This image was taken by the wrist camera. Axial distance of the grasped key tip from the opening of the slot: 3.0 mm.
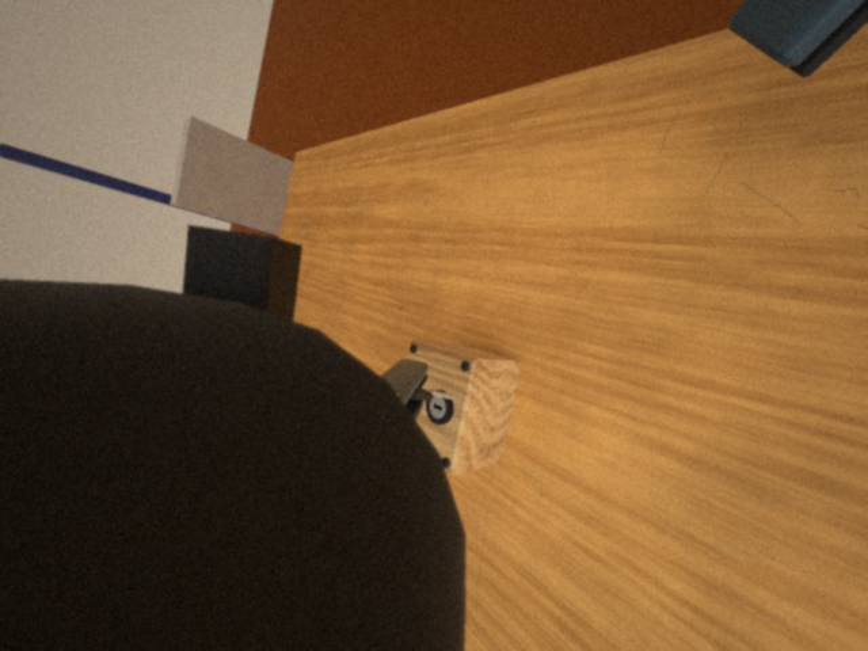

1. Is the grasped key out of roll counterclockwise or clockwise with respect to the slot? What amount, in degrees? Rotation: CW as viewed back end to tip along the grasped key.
Hard to tell from this view: probably between 11.0° clockwise and 29.0° counterclockwise. A closer look or another angle would help.

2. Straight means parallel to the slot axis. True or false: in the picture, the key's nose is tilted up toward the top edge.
False

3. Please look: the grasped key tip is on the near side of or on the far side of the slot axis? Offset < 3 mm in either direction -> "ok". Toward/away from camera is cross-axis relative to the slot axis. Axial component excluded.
Near side

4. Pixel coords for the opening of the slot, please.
(437, 407)

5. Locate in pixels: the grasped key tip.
(456, 397)

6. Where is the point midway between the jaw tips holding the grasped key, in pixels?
(410, 384)

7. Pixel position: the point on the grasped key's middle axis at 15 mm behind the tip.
(438, 394)

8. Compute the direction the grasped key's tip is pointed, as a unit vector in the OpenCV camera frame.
[0.66, 0.26, 0.71]

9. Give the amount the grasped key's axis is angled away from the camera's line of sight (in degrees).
38.0

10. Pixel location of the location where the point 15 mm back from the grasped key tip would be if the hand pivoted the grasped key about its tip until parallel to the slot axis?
(437, 399)

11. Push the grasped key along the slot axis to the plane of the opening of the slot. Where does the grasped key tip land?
(460, 397)
